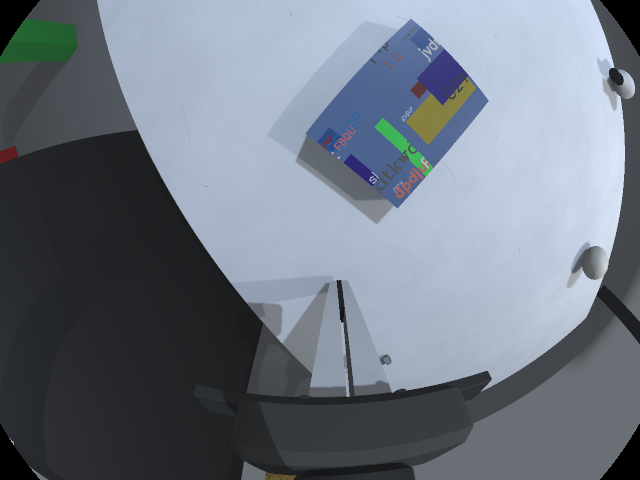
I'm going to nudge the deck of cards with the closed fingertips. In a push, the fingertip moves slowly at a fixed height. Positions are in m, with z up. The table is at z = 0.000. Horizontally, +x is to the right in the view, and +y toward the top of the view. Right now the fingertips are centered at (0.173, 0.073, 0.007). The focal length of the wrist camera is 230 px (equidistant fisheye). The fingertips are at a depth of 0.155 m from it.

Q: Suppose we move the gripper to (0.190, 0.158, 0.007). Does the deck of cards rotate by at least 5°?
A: No
